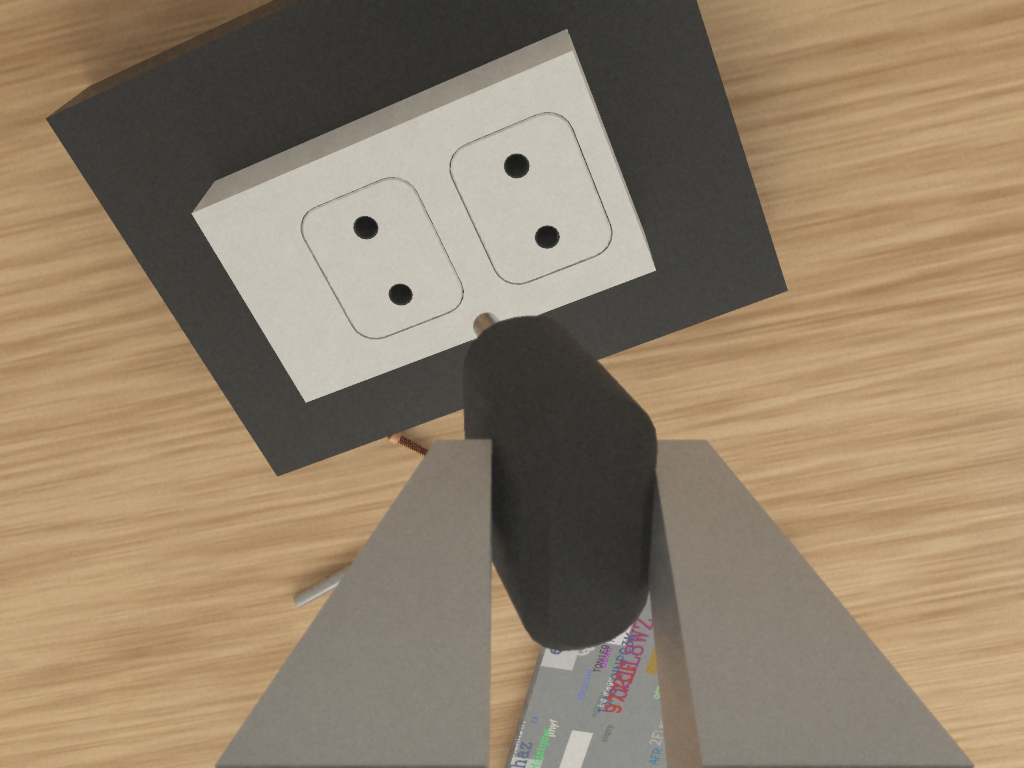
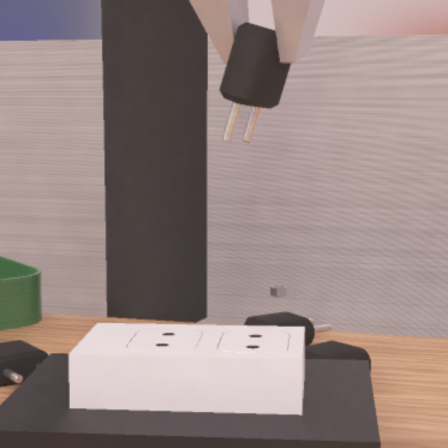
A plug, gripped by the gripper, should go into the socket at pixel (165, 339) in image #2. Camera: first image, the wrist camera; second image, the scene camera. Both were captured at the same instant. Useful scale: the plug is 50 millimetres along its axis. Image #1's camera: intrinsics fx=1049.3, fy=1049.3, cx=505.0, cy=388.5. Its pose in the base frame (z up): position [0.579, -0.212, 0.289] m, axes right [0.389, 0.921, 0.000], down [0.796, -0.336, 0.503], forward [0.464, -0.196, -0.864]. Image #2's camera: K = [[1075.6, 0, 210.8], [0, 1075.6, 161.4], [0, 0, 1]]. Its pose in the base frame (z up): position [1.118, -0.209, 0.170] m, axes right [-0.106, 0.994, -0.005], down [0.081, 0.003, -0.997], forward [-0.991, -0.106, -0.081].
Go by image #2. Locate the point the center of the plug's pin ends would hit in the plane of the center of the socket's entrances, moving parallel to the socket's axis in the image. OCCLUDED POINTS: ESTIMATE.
(236, 338)
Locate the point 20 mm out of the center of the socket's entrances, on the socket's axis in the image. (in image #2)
(165, 294)
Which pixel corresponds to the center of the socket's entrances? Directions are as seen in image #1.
(383, 261)
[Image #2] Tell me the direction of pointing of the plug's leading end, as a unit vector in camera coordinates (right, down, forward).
[-0.28, 0.95, 0.14]
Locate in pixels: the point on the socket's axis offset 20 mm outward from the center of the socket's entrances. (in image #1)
(374, 297)
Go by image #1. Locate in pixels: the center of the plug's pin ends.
(486, 378)
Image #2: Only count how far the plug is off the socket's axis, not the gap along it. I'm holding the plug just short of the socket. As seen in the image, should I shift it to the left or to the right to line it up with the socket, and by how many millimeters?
To the left, 31.3 mm
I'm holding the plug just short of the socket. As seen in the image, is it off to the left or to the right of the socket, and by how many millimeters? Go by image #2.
To the right, 31.3 mm
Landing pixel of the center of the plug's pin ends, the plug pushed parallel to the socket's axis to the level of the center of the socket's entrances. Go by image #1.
(492, 195)
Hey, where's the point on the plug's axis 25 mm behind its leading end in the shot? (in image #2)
(252, 85)
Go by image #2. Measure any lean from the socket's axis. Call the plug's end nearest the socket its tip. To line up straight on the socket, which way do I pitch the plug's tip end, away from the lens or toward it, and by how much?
Toward the lens, 4°
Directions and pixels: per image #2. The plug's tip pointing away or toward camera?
away
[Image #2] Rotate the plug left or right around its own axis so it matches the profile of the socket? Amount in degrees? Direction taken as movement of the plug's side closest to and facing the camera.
23 degrees right
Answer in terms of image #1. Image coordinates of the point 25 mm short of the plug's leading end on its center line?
(533, 448)
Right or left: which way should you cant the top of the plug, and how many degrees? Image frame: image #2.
Left, 17 degrees
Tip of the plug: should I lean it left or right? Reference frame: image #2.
Right.
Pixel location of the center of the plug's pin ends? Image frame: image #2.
(236, 141)
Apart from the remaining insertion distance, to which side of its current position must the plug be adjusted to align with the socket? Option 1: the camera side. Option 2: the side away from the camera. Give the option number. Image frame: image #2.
1
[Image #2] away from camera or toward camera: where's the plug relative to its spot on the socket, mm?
away from camera, 1.5 mm
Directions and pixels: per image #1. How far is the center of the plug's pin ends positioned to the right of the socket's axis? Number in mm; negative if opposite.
23.1
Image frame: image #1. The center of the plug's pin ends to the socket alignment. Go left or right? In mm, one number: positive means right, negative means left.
-23.1
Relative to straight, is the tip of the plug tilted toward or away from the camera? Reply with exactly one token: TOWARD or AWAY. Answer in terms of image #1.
AWAY
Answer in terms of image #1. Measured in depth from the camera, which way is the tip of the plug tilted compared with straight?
Away from the camera
